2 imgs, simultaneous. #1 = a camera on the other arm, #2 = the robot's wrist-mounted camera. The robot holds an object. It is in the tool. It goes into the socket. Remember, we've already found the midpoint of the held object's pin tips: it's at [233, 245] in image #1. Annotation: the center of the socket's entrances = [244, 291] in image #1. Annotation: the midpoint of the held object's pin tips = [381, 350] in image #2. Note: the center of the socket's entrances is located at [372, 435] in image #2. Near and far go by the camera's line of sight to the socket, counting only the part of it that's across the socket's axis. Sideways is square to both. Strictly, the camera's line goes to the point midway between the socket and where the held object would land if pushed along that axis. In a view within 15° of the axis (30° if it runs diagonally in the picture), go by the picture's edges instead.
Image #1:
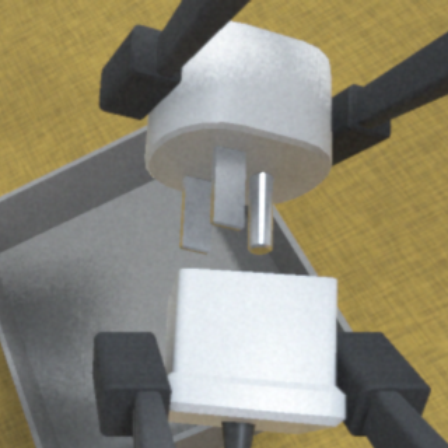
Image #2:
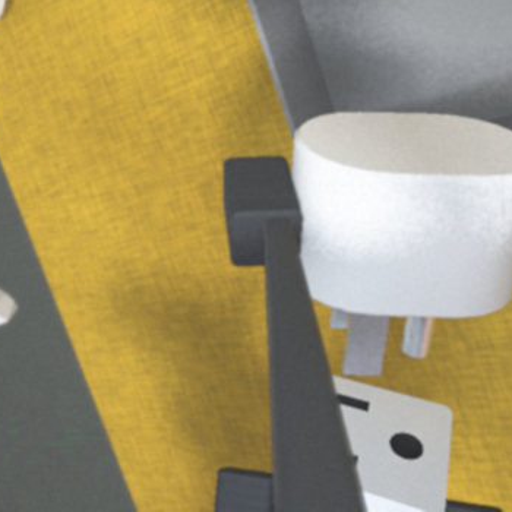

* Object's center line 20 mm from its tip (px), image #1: [236, 156]
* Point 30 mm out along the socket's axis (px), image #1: [251, 139]
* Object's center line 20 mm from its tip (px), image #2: [397, 254]
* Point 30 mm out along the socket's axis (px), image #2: [393, 303]
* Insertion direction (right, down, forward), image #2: [0.02, 0.88, 0.48]
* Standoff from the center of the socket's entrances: 11.9 mm
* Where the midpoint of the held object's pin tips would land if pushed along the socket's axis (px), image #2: [374, 397]
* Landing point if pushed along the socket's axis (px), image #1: [230, 302]
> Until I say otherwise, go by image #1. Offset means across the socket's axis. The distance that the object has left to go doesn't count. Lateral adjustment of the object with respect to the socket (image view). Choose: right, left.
Right
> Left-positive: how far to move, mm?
-2.4 mm
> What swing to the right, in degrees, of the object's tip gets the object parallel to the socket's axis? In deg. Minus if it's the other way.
-1
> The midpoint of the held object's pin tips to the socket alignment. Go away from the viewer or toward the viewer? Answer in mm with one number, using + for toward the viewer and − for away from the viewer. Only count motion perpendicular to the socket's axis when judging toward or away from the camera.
8.7
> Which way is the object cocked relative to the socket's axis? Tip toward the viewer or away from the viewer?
Toward
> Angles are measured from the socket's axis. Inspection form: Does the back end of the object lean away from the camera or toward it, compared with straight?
The back end leans 5° away from the camera.
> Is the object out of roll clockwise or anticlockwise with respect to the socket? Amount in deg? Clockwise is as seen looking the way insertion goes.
20° anticlockwise
